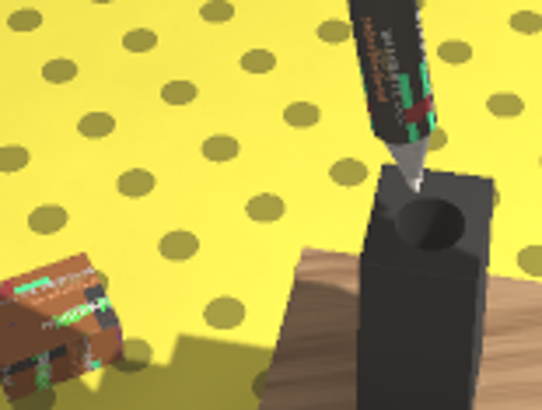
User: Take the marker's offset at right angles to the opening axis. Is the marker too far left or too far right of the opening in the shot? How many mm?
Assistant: Left, 3.8 mm

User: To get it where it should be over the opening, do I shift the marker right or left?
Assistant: right

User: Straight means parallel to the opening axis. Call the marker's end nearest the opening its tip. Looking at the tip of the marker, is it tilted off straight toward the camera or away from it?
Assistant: Toward

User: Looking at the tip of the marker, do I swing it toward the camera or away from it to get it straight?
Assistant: Away

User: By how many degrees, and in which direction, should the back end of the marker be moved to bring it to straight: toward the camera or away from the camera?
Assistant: 4°, toward the camera

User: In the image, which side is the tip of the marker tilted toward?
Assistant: Right

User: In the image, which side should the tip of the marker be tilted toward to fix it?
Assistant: Left
